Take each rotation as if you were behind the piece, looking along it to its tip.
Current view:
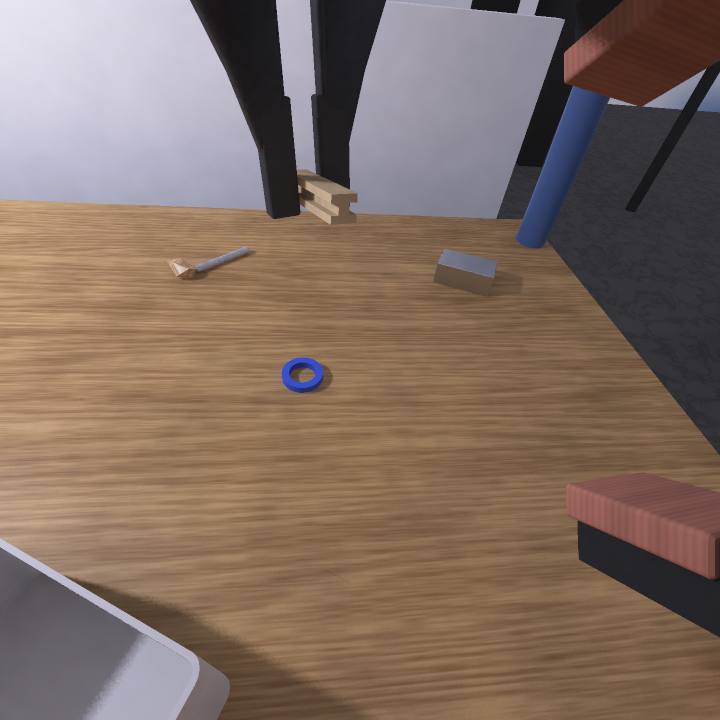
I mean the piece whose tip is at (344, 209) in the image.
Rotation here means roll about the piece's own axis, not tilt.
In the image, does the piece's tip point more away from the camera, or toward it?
Toward
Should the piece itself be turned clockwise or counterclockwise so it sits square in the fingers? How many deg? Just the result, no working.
Clockwise, 4.7 deg
